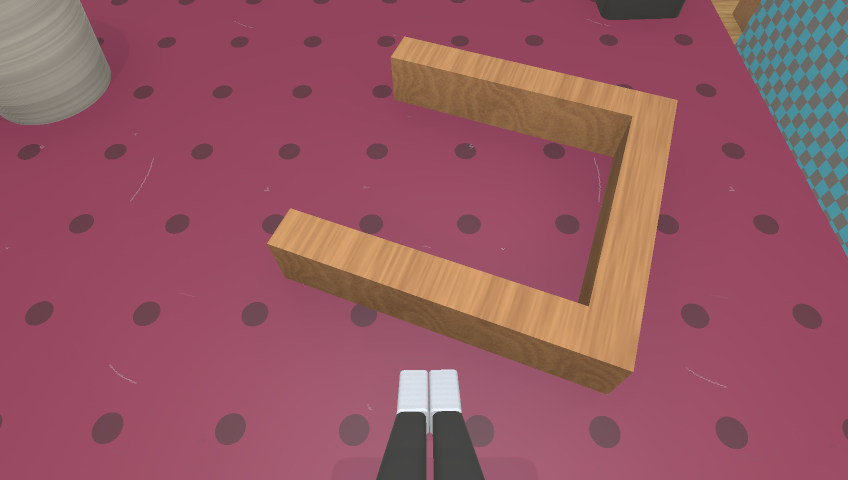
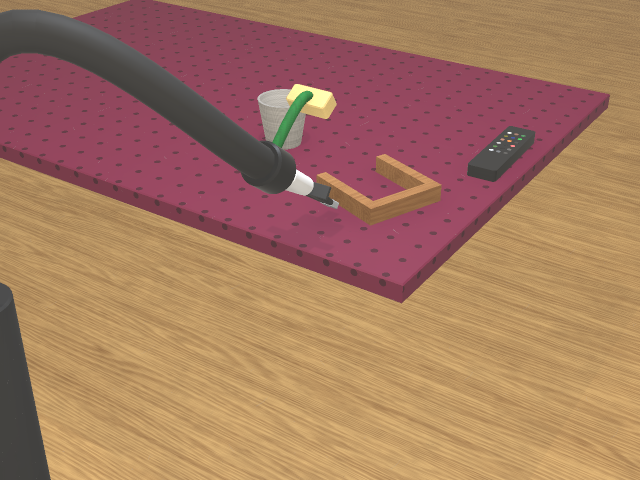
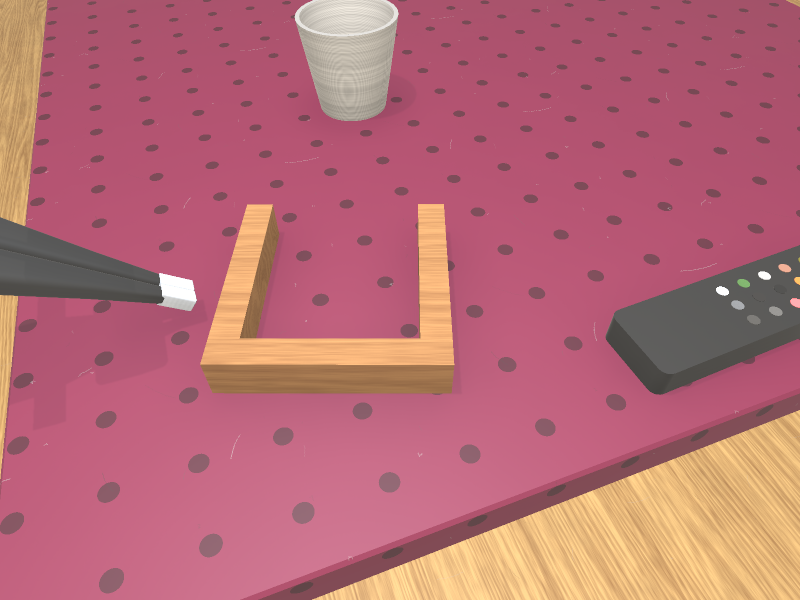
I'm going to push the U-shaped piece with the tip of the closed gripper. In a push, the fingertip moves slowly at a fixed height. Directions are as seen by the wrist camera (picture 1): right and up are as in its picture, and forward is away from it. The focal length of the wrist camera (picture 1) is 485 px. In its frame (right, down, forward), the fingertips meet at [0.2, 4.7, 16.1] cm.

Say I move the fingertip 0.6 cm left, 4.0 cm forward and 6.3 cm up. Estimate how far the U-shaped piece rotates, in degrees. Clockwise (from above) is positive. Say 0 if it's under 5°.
21

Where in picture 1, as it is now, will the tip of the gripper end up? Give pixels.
[413, 201]

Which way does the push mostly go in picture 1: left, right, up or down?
up

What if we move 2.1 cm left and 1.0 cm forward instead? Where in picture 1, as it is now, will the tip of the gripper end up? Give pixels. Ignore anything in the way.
[368, 373]

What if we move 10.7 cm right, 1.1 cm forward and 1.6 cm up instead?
[729, 327]
